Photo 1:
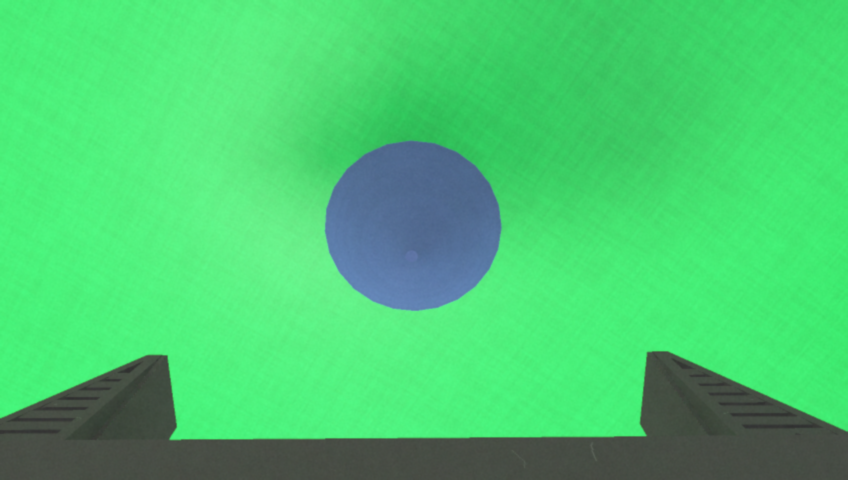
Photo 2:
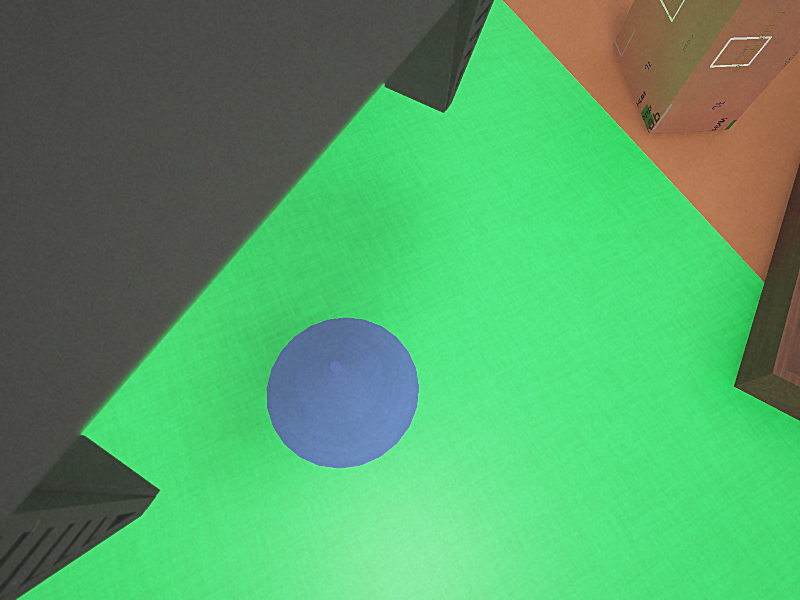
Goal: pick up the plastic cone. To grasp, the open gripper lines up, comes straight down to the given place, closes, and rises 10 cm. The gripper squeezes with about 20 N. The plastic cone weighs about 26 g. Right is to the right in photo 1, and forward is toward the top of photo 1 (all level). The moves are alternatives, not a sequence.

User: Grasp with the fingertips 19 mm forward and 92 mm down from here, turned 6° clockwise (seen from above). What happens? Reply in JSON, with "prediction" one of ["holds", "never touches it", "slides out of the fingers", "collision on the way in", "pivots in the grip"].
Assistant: {"prediction": "slides out of the fingers"}

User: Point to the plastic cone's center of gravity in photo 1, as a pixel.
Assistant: (412, 235)

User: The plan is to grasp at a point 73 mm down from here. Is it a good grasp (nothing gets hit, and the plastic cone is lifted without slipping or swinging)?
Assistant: No
